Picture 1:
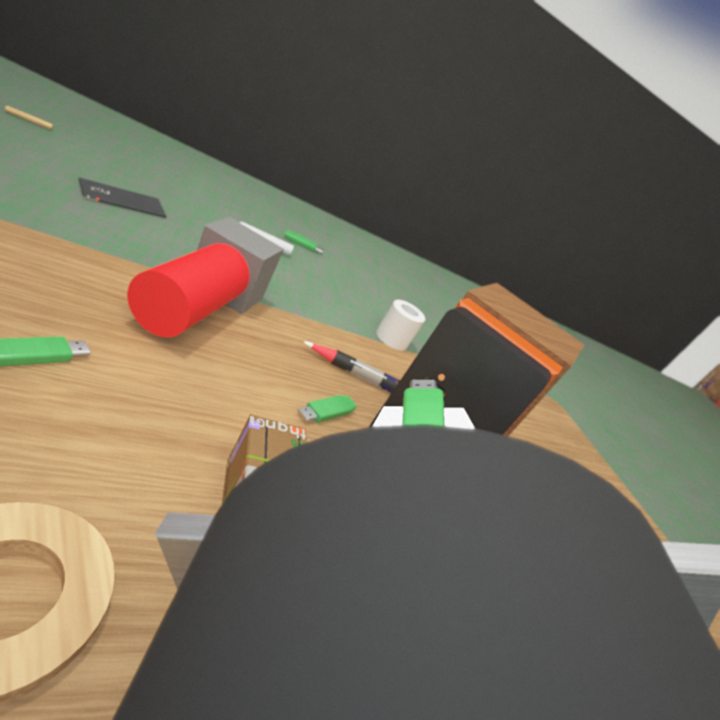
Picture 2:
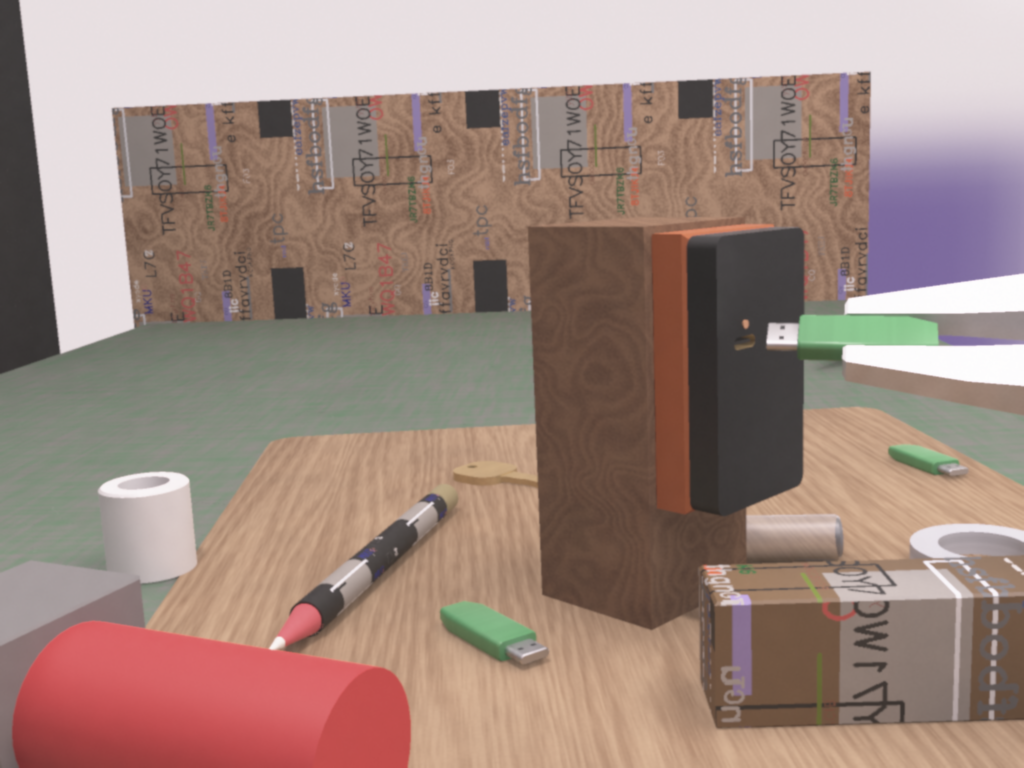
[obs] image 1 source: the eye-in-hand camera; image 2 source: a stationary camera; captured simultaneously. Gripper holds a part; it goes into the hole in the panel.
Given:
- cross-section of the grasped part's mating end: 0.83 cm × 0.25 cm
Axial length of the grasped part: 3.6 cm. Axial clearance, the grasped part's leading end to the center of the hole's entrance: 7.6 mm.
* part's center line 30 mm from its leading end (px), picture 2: (907, 339)
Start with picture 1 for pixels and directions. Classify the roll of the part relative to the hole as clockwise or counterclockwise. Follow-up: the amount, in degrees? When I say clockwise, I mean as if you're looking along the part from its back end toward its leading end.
counterclockwise, 30°
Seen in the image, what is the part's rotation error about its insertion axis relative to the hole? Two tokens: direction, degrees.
anticlockwise 30
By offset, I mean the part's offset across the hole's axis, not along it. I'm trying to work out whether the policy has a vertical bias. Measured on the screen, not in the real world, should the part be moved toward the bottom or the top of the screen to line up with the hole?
Bottom
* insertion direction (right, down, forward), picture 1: [0.51, -0.21, 0.83]
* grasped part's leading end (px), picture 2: (767, 336)
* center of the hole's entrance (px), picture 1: (434, 386)
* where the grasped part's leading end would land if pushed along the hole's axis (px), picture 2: (738, 334)
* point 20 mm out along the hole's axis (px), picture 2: (822, 348)
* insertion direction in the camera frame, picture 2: [-0.70, -0.10, 0.70]
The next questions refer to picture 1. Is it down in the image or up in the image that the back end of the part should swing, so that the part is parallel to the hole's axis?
up
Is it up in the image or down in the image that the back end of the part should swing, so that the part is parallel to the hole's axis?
up
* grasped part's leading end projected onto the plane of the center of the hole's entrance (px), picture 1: (432, 377)
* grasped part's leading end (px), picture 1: (423, 382)
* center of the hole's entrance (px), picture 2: (744, 342)
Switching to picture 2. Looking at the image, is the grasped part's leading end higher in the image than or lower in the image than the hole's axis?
higher
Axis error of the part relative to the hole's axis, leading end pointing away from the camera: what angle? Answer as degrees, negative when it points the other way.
-28
